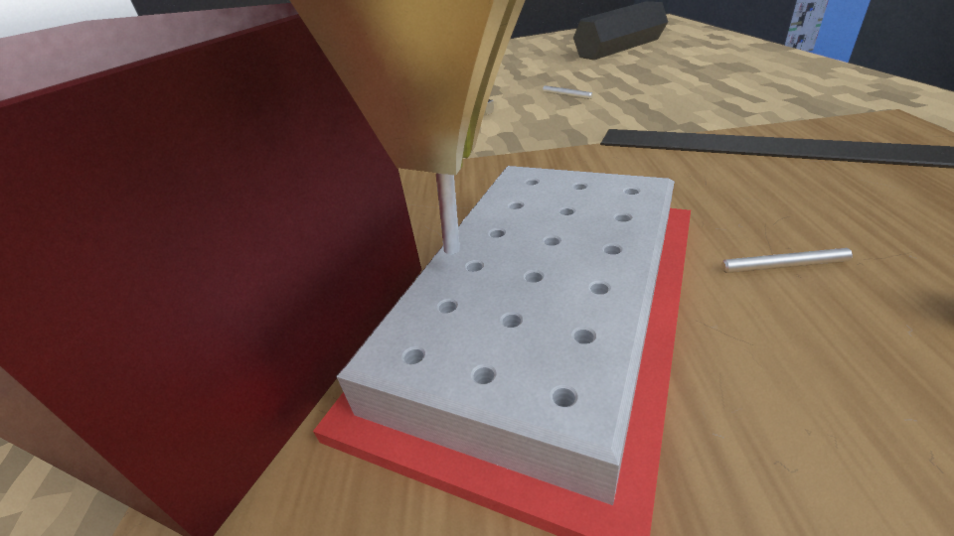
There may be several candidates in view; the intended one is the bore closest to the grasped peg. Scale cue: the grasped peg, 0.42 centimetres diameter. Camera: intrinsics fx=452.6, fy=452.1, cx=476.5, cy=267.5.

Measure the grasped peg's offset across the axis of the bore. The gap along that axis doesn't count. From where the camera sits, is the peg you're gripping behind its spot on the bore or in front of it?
In front
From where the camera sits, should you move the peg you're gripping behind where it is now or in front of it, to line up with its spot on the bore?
Behind
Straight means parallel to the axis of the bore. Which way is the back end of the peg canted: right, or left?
It's canted right.
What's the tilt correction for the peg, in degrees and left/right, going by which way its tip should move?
4° right
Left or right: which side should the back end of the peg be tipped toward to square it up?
Left
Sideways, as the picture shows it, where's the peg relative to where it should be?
Too far left
